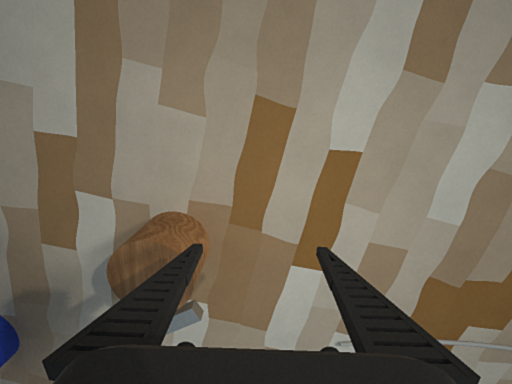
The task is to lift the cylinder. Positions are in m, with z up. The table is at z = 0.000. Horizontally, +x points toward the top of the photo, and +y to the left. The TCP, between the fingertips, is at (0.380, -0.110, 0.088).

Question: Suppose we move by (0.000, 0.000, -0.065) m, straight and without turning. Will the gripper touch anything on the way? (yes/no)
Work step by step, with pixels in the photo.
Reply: Path of the gripper's tip: (259, 249) to (260, 206)
Height above the table: 0.088 m to 0.023 m
Nothing is in the way.
Answer: no

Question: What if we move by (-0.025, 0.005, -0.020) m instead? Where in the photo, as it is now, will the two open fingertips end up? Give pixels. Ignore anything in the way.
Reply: (205, 263) and (299, 266)

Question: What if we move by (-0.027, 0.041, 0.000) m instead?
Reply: (140, 286) and (245, 289)

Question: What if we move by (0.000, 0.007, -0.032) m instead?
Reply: (204, 222) and (295, 225)

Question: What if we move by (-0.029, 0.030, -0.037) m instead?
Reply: (178, 253) and (261, 255)

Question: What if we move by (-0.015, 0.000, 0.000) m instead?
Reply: (204, 270) and (314, 273)

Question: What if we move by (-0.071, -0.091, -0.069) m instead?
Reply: (322, 275) and (390, 277)

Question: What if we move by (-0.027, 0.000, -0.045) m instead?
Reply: (219, 247) and (300, 249)

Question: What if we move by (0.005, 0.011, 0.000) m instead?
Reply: (182, 239) and (296, 242)
